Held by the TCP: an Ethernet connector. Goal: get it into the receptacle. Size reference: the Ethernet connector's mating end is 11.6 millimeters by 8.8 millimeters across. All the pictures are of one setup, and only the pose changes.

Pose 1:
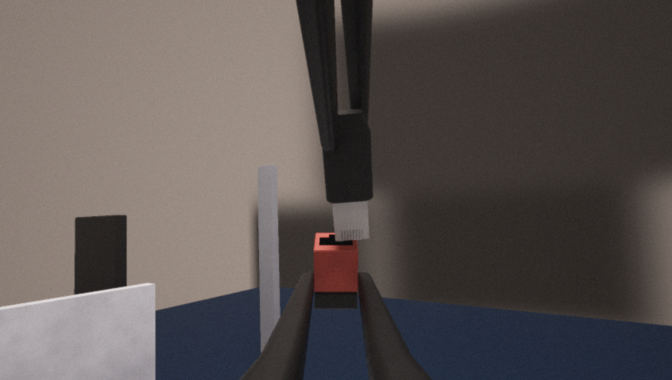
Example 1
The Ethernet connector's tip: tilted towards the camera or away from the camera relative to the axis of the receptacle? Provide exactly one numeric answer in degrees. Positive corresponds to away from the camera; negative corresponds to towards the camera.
1.5
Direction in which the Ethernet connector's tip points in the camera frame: [0.07, 0.94, 0.34]

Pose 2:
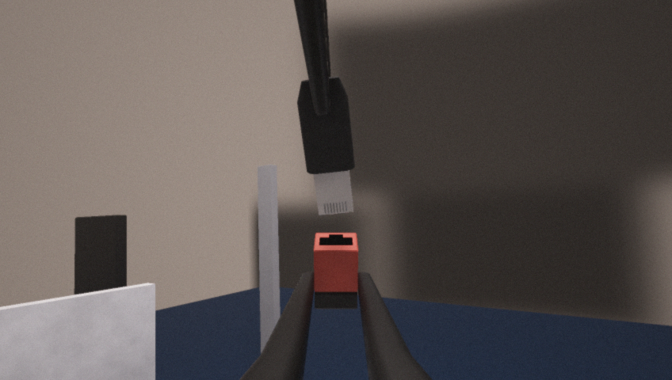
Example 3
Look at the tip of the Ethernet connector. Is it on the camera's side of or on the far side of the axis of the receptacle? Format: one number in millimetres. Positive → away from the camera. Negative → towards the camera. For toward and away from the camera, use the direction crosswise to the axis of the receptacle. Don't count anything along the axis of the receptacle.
-1.4
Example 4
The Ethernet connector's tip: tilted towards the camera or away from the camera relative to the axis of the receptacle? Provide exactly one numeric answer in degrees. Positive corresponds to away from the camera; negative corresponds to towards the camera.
0.0
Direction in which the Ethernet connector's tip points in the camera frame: [0.11, 0.94, 0.31]

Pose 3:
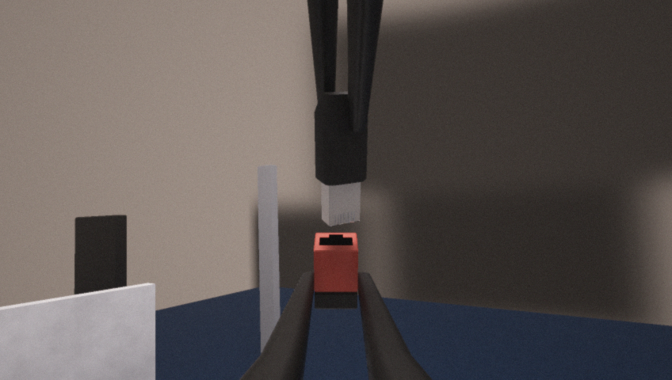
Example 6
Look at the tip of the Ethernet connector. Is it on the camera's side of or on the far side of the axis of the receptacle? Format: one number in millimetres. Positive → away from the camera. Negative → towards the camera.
0.8
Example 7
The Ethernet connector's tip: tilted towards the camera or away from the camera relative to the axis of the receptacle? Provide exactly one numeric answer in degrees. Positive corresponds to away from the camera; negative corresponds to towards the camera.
0.0
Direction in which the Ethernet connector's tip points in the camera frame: [0.00, 0.95, 0.32]

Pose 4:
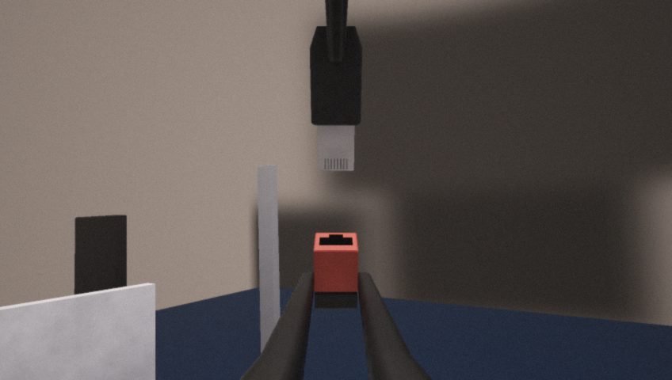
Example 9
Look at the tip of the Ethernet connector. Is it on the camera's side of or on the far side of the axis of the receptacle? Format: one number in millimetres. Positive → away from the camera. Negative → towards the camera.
0.0
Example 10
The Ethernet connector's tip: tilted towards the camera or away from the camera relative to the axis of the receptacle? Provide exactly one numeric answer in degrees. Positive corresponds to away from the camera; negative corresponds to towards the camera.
0.0
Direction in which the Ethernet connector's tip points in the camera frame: [0.00, 0.95, 0.32]

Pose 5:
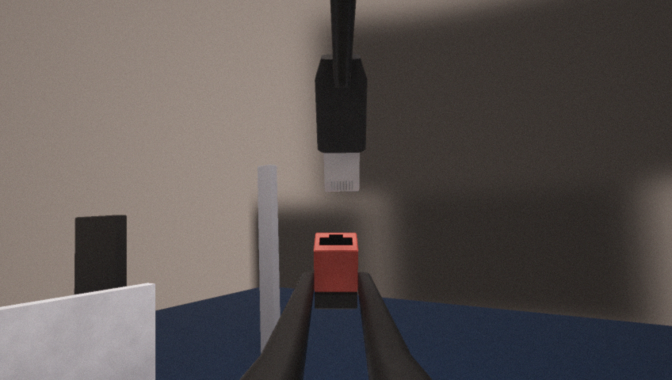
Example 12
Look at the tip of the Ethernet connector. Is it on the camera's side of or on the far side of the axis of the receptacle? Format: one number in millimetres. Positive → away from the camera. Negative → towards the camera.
3.2
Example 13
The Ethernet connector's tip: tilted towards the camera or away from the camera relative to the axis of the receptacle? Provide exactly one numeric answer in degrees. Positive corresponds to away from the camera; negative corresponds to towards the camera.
9.3
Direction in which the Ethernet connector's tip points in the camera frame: [0.01, 0.89, 0.46]

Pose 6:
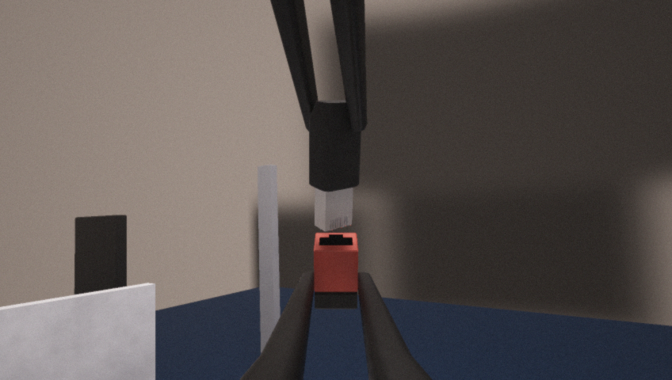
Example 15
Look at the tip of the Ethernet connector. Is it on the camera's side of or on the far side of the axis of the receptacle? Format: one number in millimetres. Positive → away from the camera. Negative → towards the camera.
3.1
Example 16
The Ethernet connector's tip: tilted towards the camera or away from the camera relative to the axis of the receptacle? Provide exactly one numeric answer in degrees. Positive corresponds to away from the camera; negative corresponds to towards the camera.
-1.2
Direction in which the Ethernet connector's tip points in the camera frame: [-0.02, 0.95, 0.30]

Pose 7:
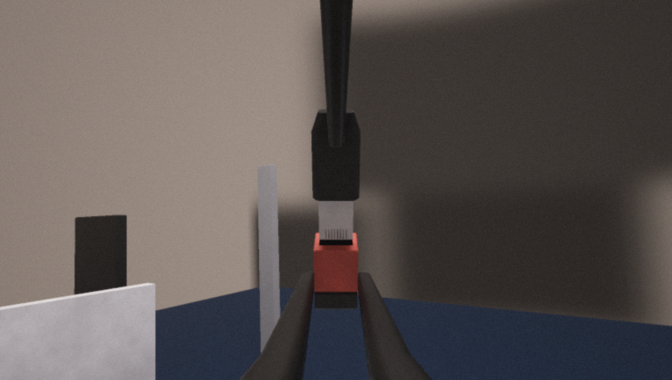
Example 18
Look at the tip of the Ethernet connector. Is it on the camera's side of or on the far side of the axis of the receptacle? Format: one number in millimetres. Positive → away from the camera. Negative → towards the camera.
0.0
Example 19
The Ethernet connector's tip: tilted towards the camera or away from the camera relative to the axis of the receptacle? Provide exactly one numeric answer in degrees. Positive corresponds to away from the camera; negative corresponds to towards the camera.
0.0
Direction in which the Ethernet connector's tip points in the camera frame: [0.00, 0.95, 0.32]
